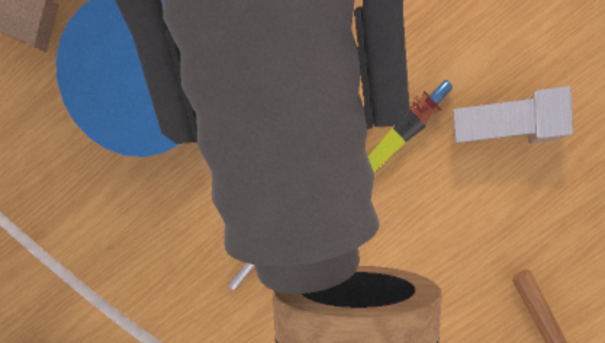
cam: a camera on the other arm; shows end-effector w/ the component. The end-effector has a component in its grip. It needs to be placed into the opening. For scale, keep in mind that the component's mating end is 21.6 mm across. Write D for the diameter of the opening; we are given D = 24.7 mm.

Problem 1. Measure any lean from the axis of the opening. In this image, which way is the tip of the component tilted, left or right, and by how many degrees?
Right, 7 degrees
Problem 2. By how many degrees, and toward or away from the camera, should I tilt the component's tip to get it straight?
9 degrees, toward the camera.
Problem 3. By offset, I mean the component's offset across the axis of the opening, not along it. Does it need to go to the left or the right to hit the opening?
right
